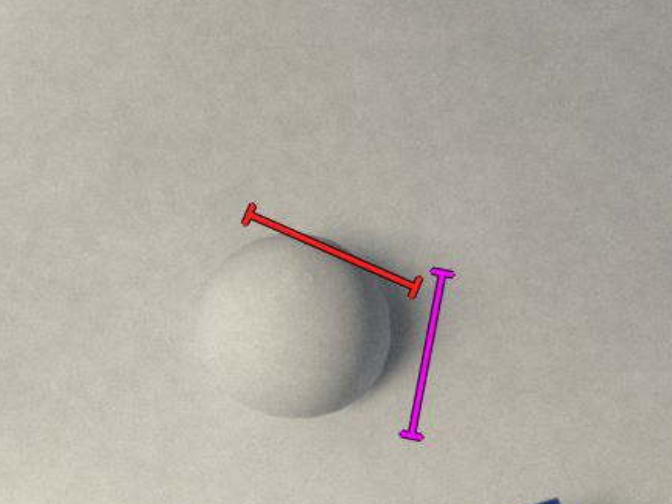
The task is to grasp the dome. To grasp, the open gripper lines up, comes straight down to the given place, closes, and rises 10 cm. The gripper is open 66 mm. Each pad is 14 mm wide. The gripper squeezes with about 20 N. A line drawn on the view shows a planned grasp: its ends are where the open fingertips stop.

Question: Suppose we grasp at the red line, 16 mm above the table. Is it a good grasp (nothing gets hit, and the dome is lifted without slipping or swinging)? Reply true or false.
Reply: false
